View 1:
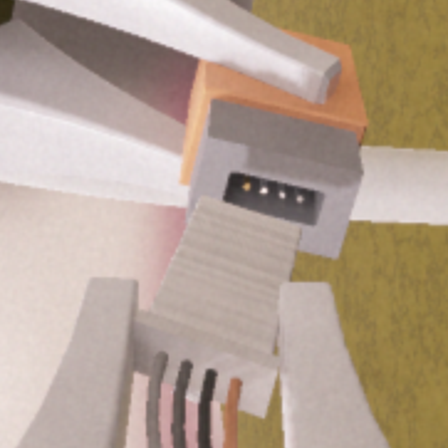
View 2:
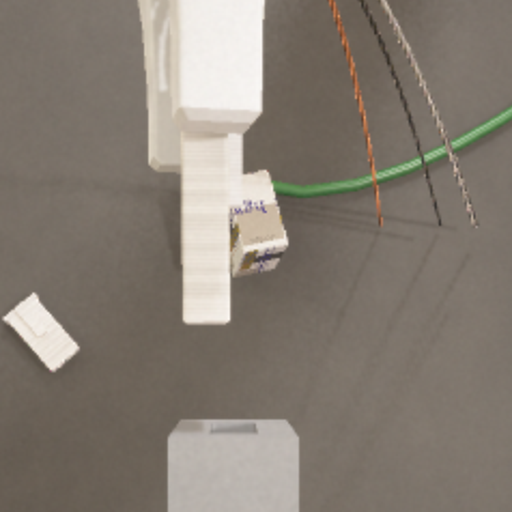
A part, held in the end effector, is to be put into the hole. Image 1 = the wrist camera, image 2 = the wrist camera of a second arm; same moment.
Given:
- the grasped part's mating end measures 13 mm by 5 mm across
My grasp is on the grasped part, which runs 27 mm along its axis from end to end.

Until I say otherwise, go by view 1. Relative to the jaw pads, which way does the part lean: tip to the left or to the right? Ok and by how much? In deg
Right, 11°

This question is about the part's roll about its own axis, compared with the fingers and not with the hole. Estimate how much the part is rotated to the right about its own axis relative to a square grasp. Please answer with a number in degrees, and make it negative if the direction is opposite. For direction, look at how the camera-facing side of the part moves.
12

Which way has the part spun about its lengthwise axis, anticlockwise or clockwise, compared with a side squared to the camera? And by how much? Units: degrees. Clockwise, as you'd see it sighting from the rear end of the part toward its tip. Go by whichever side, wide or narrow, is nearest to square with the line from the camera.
Anticlockwise, 3°

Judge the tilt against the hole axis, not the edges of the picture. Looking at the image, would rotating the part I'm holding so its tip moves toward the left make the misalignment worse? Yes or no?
No

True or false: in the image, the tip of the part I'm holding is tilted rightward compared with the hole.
True

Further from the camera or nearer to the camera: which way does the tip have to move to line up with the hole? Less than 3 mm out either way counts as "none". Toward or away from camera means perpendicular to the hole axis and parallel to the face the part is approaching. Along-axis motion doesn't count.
Further

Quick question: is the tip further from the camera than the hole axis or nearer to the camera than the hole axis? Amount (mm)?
Nearer, 4 mm

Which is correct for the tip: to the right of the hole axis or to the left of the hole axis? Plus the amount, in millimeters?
Left, 3 mm

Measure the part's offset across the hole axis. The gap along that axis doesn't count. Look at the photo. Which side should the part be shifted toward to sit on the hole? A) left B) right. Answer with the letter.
B

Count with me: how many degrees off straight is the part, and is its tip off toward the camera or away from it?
3 degrees, away from the camera.

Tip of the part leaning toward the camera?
No
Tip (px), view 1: (247, 227)
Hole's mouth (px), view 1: (273, 198)
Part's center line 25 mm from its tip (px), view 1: (202, 357)
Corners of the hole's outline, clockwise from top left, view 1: (230, 170), (326, 192), (316, 227), (220, 204)
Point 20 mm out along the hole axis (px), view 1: (276, 291)
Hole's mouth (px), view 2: (233, 427)
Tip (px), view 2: (207, 315)
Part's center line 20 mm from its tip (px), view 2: (206, 137)
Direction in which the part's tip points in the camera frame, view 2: [0.01, 1.00, 0.04]
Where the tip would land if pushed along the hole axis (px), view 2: (207, 431)
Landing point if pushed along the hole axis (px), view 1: (247, 173)
